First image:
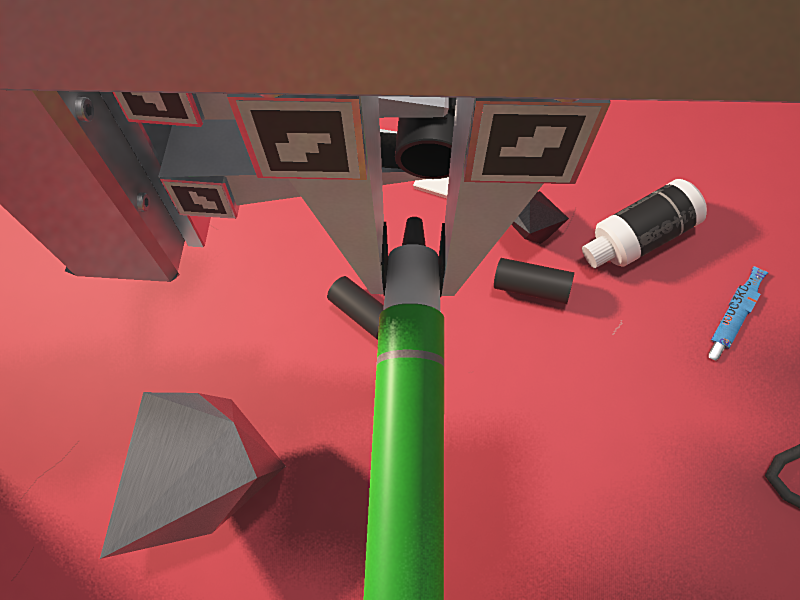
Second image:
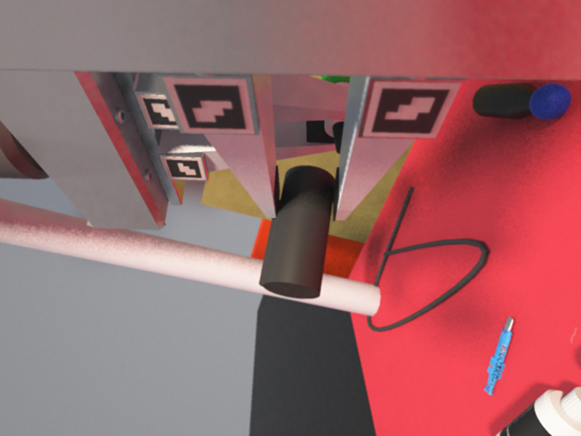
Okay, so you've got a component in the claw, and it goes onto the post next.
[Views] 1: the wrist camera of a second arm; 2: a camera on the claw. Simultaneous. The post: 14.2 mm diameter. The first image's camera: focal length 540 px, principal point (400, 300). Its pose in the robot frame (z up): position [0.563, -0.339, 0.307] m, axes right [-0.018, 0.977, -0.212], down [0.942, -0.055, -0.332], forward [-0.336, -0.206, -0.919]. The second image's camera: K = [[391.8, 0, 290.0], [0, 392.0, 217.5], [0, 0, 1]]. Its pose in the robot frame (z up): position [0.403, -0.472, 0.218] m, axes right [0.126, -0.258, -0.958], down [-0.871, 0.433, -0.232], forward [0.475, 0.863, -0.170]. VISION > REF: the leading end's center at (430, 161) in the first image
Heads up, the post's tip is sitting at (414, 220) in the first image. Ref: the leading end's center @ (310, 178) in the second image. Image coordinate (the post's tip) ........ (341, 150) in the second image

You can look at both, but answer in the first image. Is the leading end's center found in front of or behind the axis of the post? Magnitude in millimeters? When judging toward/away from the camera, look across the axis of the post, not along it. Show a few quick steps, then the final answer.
The first image: leading end at (430, 161), post at (414, 220)
The second image: leading end at (310, 178), post at (341, 150)
Let g be the gap along the axis, d the offset away from the first image's camera, and s the offset to the right in the first image
s ≈ 3.8 mm
In the first image it looks 15.2 mm out along the axis: 0.84 g - 0.54 d + 0.01 s = 15.2
In the second image it looks -11.6 mm across the axis (right is positive): 0.98 d - 0.2 s = -11.6
Solving: g = 10.9 mm, d = -11.1 mm
=> 11.1 mm in front

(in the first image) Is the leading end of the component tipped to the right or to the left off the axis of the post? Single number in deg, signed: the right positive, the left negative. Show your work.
Leading end at (430, 161)
10 mm back along its center line: (433, 127)
If it were straight, that would be at (431, 130)
The difference has a component of 2.0 px to the right
At about 3.84 px/mm, that's 2.0 / 3.84 = 0.5 mm
Its back end leans asin(0.5 / 10) = 3° that way, so its leading end points to the left
=> -3

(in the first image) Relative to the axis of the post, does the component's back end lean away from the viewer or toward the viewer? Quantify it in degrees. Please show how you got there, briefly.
Leading end at (430, 161)
10 mm back along its center line: (433, 127)
If it were straight, that would be at (431, 130)
The difference has a component of 3.1 px toward the viewer
At about 2.69 px/mm, that's 3.1 / 2.69 = 1.2 mm
Its back end leans asin(1.2 / 10) = 7° that way, so its leading end points away from the viewer
=> 7 degrees toward
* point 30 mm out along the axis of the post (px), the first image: (417, 132)
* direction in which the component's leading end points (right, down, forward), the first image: [-0.08, 0.95, -0.30]
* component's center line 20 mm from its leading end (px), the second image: (301, 229)
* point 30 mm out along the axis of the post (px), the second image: (343, 223)
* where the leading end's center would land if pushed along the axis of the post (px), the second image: (310, 154)
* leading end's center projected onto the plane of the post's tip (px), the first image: (430, 196)

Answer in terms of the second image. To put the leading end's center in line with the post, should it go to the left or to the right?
right

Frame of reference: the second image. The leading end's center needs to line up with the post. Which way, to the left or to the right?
right
